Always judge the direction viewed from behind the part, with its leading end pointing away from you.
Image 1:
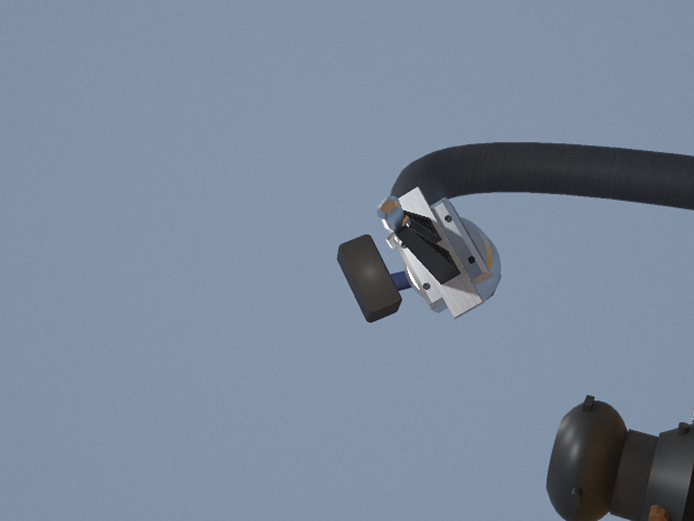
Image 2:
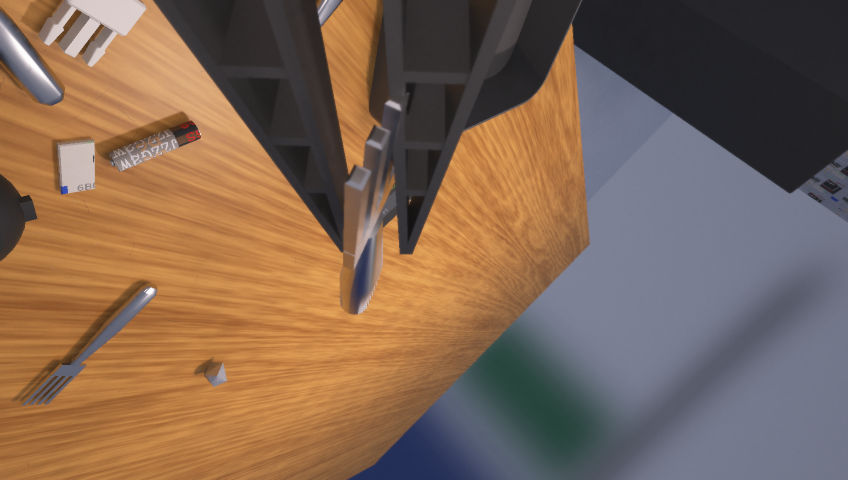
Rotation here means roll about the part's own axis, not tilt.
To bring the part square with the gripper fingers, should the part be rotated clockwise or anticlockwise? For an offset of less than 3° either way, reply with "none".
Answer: anticlockwise
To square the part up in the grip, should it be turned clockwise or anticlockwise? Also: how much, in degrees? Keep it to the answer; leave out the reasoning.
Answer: anticlockwise, 21°
